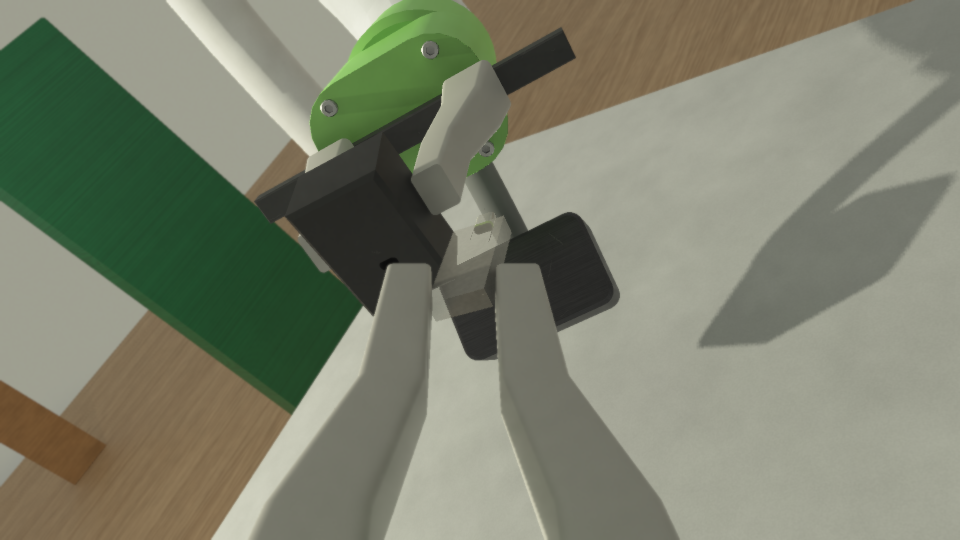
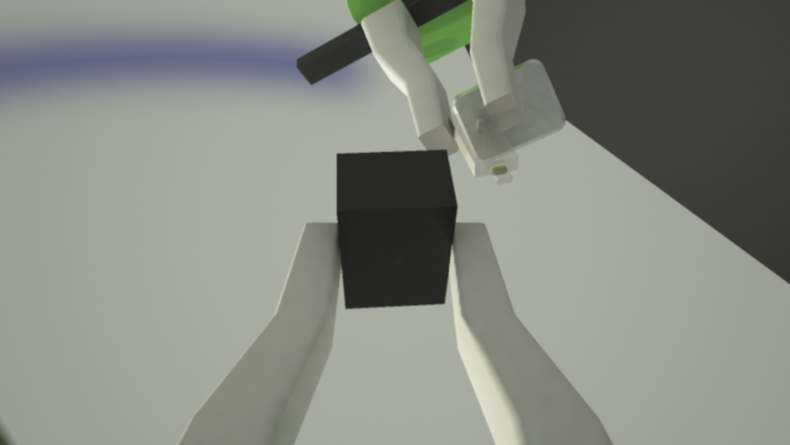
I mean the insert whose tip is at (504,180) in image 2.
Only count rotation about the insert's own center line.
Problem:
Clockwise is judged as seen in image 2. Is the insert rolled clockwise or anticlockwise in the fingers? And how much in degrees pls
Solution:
Clockwise, 24.9 deg
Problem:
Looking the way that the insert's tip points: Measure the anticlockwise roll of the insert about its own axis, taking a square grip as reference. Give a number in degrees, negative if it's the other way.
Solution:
24.9
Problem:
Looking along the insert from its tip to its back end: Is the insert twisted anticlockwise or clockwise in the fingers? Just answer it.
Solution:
Clockwise
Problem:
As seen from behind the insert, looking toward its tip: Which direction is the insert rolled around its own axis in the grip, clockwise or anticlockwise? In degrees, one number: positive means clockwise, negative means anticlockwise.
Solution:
-24.9
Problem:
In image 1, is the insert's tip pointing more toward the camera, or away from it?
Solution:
Away
